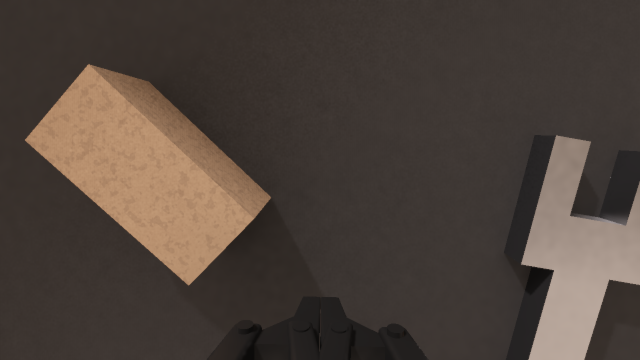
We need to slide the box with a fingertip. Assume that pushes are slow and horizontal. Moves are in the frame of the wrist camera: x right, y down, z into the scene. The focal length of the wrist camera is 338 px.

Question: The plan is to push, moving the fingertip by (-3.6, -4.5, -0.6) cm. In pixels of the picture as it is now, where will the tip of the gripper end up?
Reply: (208, 190)

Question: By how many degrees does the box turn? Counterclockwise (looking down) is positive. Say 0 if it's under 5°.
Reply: 8

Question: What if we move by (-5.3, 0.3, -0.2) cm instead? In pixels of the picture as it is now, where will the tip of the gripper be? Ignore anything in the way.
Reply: (162, 337)
